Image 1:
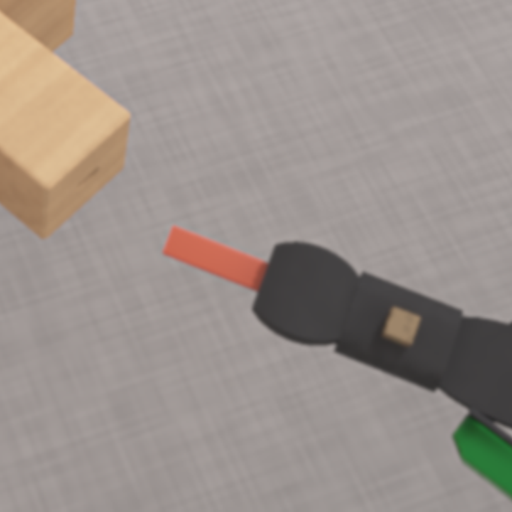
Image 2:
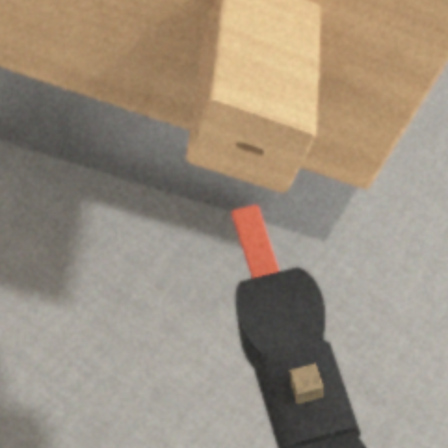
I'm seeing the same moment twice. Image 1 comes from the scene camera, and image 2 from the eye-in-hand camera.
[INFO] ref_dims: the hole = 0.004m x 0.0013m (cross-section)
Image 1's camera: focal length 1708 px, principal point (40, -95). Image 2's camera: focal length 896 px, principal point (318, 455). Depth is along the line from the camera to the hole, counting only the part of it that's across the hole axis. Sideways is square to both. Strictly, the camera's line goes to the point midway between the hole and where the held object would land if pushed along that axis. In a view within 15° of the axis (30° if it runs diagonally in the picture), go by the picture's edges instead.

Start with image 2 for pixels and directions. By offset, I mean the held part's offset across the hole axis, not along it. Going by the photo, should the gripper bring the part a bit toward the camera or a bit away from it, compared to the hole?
A bit away from the camera, 1.4 mm.

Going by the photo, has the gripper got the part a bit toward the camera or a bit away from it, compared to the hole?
A bit toward the camera, 1.4 mm.

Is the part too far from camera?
No

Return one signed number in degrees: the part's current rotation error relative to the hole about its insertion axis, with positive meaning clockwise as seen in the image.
-22.6

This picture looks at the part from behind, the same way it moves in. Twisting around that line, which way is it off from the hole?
Counterclockwise.

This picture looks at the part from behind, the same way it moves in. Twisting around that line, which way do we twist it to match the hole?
Clockwise.

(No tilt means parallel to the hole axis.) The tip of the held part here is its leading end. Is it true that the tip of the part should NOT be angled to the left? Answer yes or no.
yes

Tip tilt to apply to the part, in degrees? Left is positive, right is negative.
-19.3°

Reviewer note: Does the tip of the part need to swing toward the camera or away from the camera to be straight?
The tip needs to swing 7.3° away from the camera.

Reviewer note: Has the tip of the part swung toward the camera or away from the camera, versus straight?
The tip has swung 7.3° toward the camera.

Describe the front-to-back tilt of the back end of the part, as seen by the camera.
Leaning away from the camera
